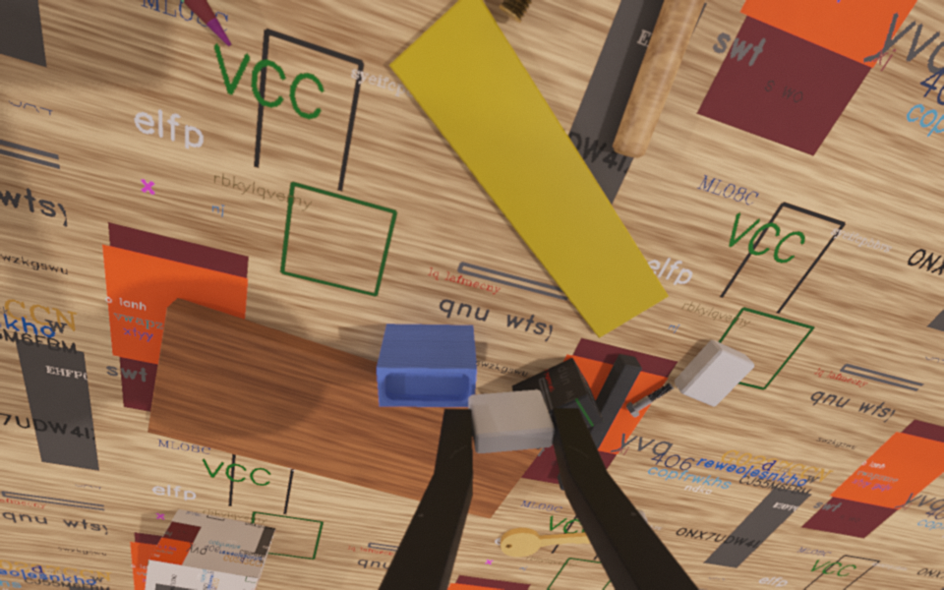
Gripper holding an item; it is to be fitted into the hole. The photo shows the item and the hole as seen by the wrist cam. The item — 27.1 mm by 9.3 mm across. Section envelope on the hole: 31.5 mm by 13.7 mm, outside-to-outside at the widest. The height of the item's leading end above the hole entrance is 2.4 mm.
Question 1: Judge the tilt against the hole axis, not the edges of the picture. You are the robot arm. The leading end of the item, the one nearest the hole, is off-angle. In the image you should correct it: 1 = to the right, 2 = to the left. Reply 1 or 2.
1

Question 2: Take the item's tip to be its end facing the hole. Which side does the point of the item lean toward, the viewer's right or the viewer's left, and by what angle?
The viewer's left, 5°

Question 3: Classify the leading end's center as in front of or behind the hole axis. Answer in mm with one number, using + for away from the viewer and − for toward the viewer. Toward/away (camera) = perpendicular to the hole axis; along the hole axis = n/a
+5

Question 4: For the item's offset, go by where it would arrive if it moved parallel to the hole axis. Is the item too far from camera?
Yes

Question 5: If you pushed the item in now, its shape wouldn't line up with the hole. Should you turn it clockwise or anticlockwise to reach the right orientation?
Turn it clockwise.

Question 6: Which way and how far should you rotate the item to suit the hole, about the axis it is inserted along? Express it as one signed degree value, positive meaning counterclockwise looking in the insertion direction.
-2°

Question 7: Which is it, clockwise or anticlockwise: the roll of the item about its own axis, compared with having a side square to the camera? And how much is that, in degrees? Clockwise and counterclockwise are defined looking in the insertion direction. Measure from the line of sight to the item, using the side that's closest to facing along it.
Clockwise, 14°

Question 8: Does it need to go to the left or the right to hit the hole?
left

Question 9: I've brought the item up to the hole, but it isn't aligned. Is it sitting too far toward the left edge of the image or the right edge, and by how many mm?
The right edge, 29 mm

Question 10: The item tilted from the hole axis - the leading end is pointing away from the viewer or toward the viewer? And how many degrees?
Toward, 1°
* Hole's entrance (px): (427, 388)
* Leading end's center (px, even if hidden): (504, 400)
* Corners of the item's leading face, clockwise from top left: (470, 395), (537, 390), (536, 404), (470, 410)
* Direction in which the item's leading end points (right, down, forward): [-0.13, -0.49, 0.86]
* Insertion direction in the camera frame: [-0.04, -0.49, 0.87]
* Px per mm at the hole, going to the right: 2.7
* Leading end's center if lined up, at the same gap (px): (426, 393)
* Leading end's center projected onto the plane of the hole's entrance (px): (503, 395)
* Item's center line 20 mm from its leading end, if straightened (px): (510, 441)
